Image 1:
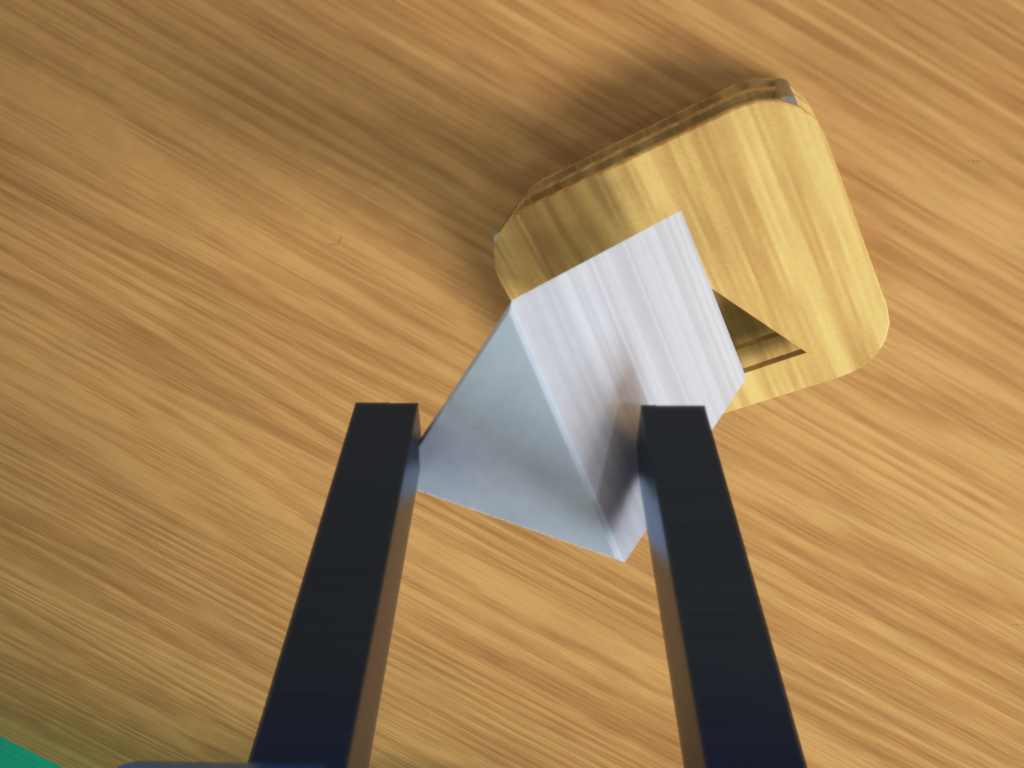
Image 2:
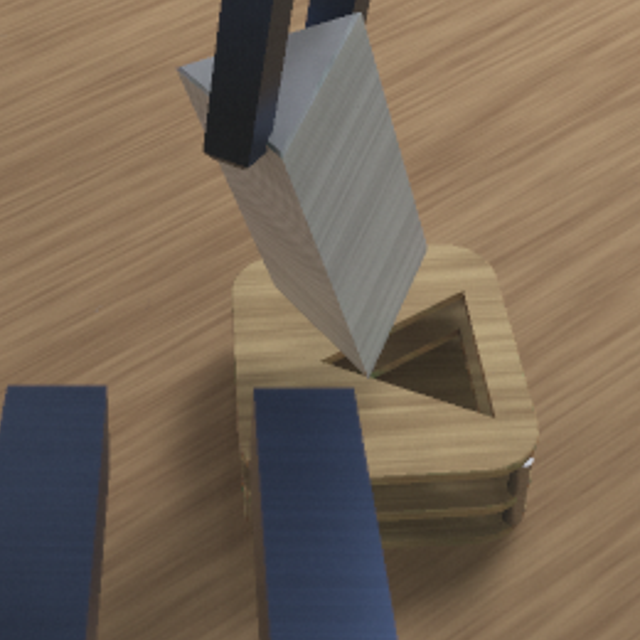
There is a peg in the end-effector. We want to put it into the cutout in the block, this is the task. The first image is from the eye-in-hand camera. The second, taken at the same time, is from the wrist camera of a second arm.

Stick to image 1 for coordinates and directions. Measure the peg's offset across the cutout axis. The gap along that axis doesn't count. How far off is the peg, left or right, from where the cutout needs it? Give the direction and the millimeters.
7.4 mm left

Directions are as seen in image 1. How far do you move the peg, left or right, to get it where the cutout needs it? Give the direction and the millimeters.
7.4 mm right

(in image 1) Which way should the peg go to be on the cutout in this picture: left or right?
right

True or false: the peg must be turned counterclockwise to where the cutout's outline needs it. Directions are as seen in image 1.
True

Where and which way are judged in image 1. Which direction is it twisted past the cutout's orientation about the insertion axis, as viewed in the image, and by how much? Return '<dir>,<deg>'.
clockwise,30

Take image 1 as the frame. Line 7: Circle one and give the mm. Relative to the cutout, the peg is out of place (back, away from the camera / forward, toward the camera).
Forward, toward the camera, 16.6 mm

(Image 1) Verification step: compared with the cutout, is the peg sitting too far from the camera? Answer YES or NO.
NO

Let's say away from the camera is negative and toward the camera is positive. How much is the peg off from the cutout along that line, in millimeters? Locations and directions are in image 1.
+16.6 mm

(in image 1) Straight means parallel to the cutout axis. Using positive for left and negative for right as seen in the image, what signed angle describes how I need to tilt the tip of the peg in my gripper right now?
15°

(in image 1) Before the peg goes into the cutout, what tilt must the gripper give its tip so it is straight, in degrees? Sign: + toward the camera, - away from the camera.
+9°

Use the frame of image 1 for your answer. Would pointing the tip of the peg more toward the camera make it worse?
No

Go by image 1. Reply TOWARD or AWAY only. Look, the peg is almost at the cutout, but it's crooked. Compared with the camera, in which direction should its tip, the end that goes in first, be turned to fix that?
TOWARD
